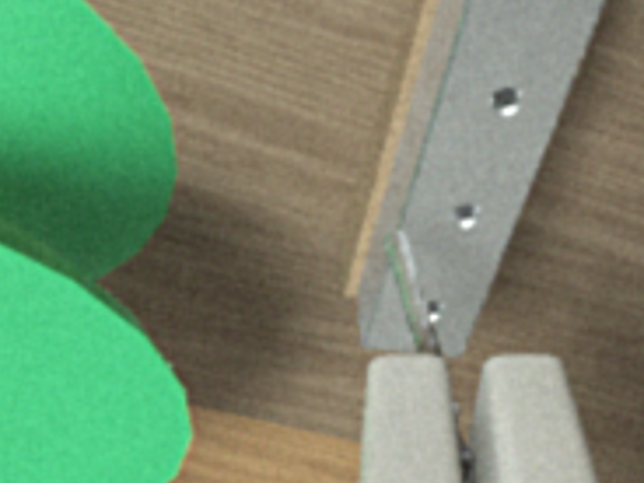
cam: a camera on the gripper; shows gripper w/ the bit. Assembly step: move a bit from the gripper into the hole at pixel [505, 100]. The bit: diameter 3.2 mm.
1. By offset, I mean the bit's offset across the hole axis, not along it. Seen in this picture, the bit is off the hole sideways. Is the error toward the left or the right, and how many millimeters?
Toward the left, 17.8 mm

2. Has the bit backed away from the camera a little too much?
Yes

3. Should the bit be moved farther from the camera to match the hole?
No

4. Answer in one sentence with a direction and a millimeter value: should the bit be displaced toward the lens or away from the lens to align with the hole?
It should be displaced 9.6 mm toward the lens.

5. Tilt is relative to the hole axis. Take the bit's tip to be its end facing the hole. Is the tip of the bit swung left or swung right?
It's swung left.

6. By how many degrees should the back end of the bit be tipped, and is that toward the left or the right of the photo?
8°, toward the left.

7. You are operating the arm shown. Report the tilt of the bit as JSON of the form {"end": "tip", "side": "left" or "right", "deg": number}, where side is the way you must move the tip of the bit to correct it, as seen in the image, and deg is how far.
{"end": "tip", "side": "right", "deg": 8}
